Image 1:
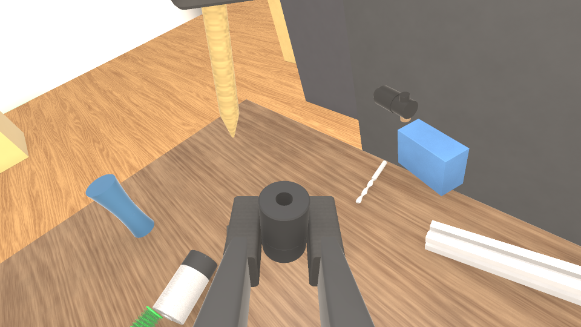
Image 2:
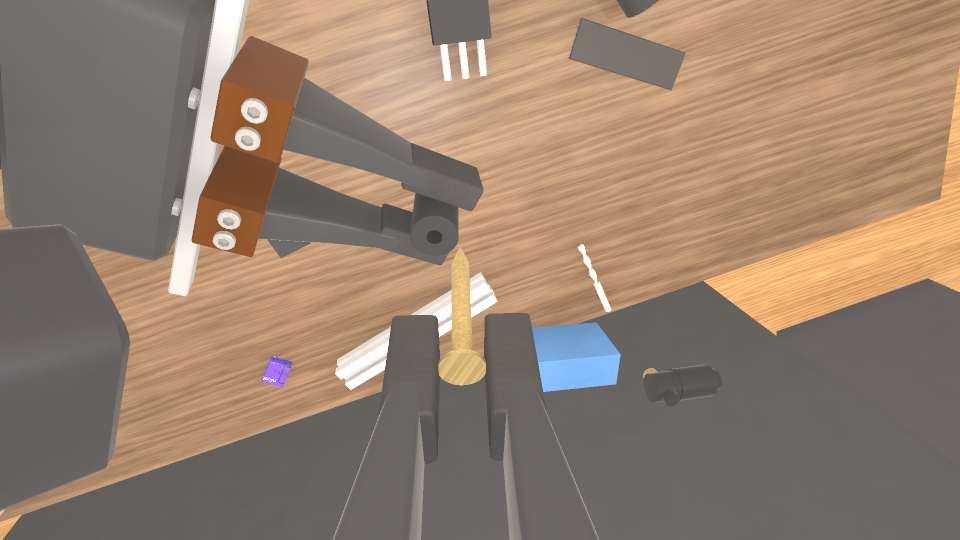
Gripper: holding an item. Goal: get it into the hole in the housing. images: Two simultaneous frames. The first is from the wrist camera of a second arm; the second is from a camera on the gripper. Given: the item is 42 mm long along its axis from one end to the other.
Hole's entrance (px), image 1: [284, 198]
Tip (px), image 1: [232, 136]
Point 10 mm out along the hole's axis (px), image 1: [284, 175]
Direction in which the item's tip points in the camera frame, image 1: [-0.01, 0.73, 0.69]
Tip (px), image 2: [460, 249]
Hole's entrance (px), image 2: [434, 237]
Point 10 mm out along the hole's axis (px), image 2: [433, 256]
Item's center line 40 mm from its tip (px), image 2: [462, 361]
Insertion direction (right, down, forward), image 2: [-0.04, -0.62, 0.79]
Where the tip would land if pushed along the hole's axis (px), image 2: [459, 208]
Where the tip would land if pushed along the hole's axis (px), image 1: [241, 192]
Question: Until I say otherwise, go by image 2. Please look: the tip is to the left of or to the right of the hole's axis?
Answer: Right
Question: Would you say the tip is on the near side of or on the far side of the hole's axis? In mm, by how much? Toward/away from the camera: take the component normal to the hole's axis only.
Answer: Near side, 11 mm
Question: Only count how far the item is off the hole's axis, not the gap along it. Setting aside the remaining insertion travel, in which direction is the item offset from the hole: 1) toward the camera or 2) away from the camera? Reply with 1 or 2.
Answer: 1
